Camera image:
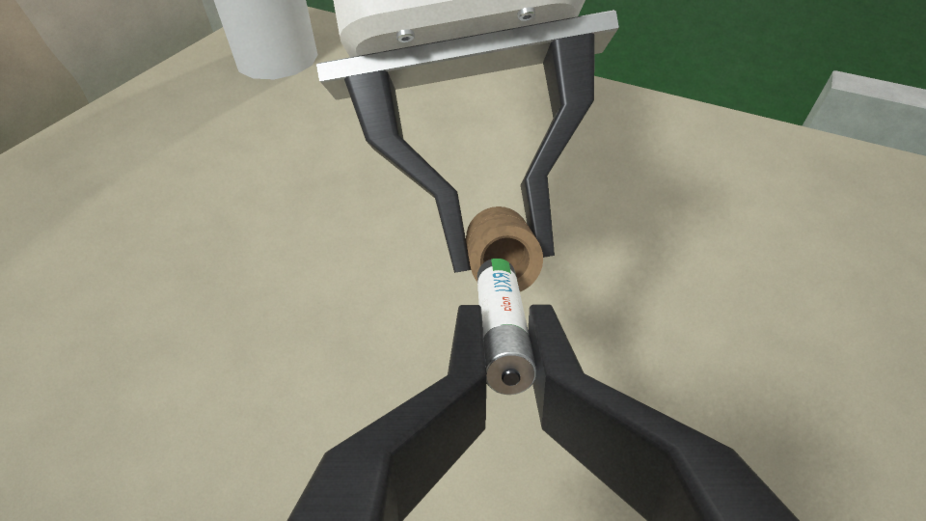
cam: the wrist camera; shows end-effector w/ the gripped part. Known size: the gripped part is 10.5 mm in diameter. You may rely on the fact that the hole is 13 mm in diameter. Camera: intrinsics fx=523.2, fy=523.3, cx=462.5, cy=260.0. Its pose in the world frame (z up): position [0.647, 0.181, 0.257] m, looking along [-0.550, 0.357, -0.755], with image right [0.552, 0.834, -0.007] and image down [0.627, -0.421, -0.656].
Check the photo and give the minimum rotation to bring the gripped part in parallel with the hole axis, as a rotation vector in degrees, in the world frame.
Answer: [-4, -5, 2]
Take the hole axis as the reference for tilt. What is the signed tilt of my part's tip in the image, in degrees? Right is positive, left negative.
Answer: 4°
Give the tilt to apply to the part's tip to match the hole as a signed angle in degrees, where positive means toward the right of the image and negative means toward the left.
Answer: -4°
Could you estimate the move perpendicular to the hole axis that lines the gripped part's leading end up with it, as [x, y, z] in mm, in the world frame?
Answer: [0.4, 3.6, 2.5]
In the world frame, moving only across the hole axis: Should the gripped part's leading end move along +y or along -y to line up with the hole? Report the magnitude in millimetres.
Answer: +y, 3.6 mm
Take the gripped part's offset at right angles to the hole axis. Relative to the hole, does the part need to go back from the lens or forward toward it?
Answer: Forward toward the lens, 1.7 mm.
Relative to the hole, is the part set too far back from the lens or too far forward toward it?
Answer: Too far back from the lens, 1.7 mm.
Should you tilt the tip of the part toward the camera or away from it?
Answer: away
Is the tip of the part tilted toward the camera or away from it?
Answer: toward
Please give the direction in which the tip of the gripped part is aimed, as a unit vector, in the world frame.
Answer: [-0.77, 0.50, -0.41]
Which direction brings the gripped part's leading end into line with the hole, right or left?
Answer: Right
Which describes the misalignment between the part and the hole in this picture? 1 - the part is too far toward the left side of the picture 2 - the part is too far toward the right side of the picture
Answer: 1
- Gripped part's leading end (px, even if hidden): (496, 275)
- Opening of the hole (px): (506, 261)
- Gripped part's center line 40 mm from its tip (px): (508, 363)
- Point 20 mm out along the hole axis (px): (516, 287)
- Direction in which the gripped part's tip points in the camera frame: [-0.01, -0.42, 0.91]
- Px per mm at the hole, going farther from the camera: 3.4
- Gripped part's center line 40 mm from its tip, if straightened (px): (517, 343)
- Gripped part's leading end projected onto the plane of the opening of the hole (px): (495, 271)
